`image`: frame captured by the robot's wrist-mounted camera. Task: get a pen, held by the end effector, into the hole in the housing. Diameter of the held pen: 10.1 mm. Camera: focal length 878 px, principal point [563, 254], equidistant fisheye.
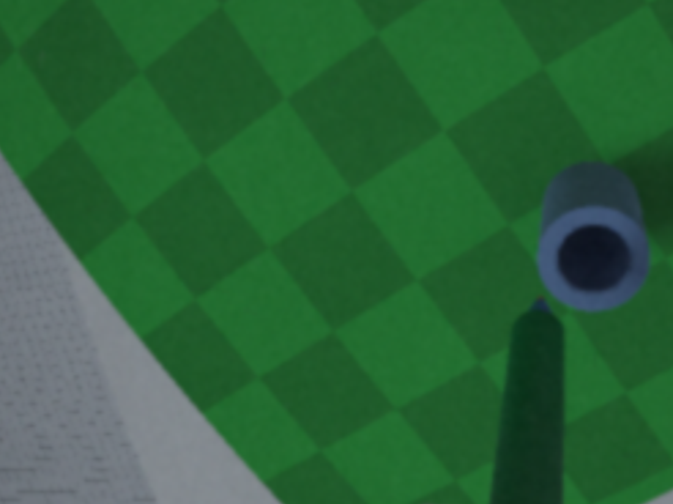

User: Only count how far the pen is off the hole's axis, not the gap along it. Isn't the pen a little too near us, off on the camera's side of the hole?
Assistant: No
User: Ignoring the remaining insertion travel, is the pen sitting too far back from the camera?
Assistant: Yes.
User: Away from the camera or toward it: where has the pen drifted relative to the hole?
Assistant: Away from it
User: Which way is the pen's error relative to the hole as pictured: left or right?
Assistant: Left
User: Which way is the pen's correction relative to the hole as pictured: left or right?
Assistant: Right
